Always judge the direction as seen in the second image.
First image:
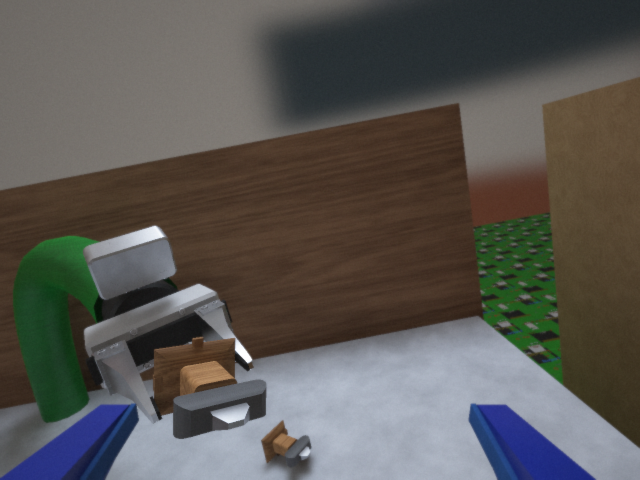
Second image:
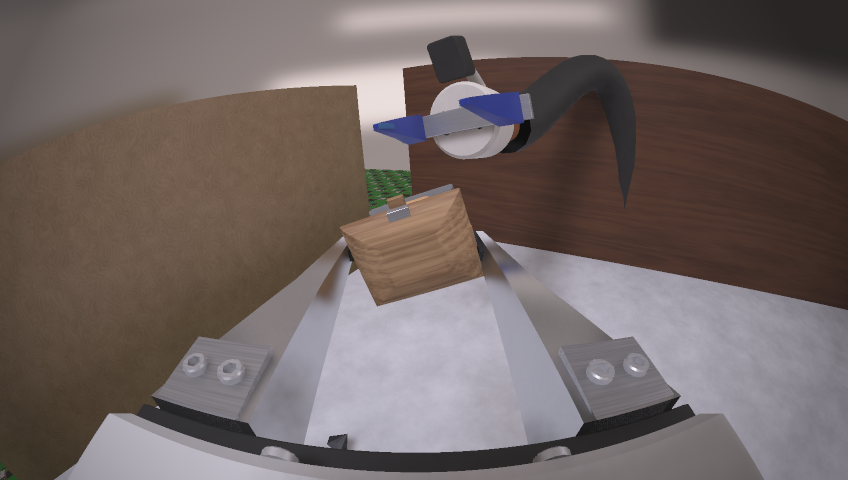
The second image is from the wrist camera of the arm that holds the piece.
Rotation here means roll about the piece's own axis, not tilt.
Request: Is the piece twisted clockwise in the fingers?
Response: No
